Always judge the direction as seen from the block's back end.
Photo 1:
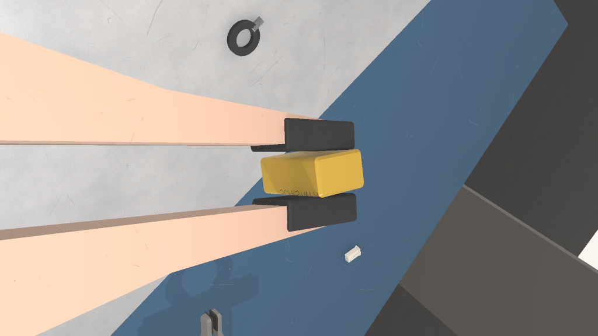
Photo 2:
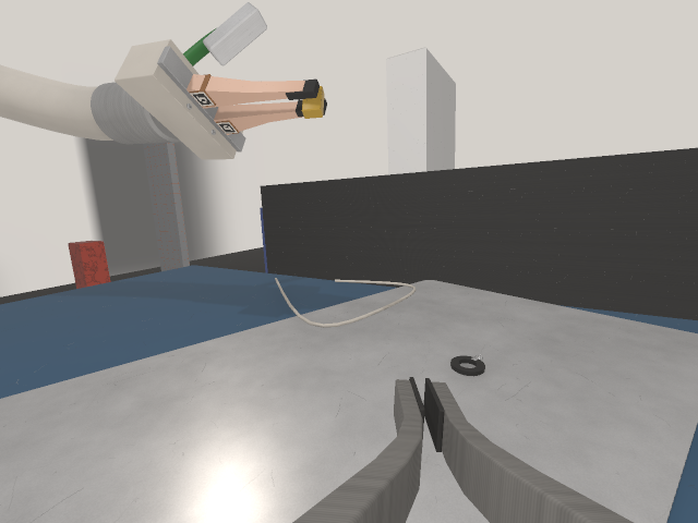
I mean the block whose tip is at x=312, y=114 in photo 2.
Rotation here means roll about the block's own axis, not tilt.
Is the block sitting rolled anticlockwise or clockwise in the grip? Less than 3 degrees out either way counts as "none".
Anticlockwise

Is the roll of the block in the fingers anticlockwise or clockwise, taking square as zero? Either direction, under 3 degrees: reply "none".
Anticlockwise
